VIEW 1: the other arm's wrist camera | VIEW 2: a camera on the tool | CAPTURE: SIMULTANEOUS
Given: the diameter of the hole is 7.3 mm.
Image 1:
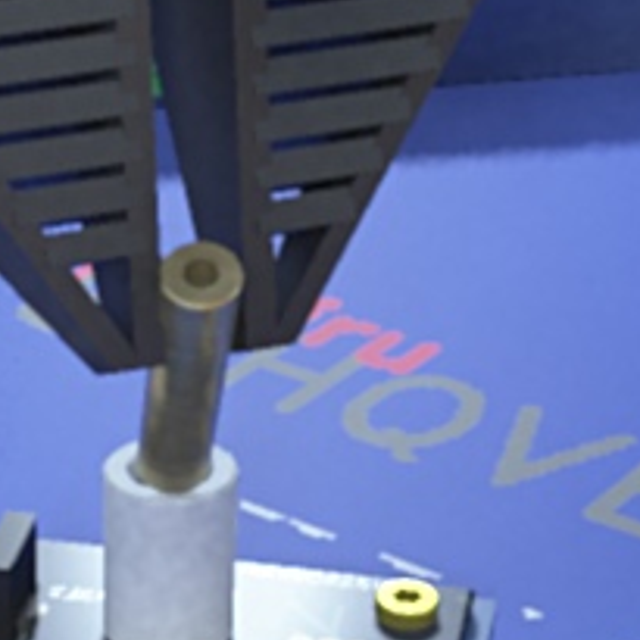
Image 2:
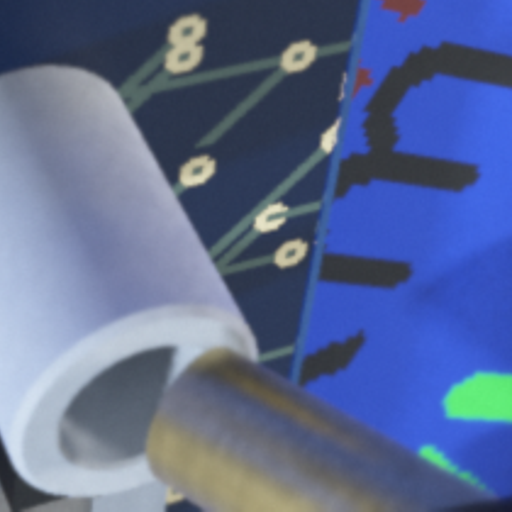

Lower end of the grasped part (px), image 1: (172, 463)
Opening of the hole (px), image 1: (169, 467)
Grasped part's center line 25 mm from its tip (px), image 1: (198, 288)
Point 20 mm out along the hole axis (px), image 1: (171, 259)
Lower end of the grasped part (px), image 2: (195, 413)
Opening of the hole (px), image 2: (139, 408)
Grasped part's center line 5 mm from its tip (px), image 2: (283, 465)
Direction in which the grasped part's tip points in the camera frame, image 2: [-0.80, -0.29, 0.52]
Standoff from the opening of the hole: 2 mm
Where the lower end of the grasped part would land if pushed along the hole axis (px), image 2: (181, 386)
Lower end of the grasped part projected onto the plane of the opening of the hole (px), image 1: (172, 479)
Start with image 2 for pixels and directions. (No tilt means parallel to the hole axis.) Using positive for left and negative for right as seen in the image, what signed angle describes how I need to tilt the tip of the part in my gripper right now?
-27.2°
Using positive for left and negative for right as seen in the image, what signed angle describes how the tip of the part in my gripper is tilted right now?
27.2°
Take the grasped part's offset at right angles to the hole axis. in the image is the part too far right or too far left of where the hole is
too far right
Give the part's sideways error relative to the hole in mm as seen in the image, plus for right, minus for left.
+2 mm
